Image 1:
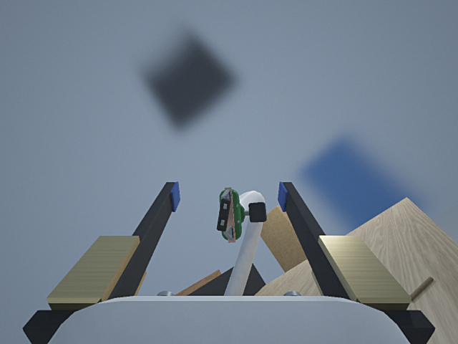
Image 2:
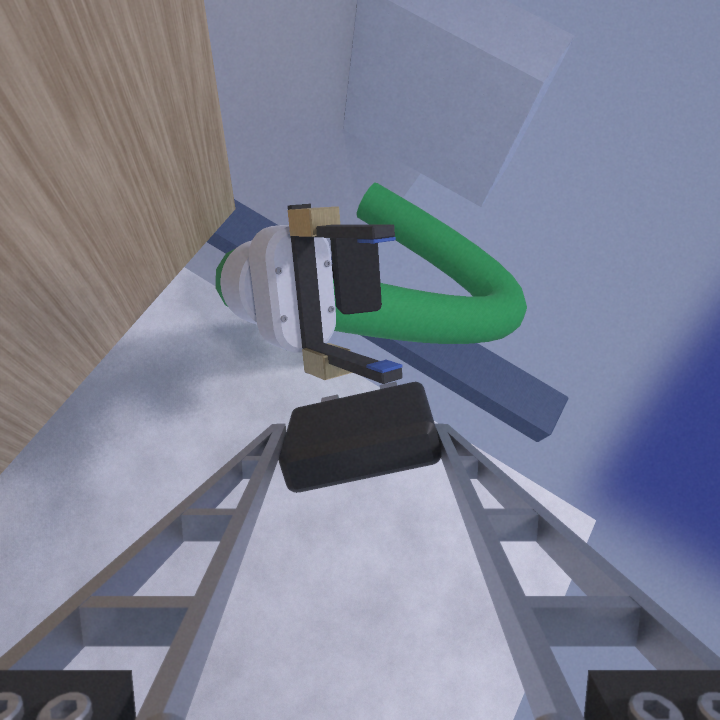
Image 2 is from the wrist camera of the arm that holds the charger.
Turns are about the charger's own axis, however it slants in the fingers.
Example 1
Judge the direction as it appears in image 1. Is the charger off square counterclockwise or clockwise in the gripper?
clockwise
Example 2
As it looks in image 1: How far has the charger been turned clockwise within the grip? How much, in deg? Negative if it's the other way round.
13
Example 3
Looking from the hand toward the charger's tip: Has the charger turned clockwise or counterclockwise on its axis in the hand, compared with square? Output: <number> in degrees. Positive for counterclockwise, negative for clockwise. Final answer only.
13
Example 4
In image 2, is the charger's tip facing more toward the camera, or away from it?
away
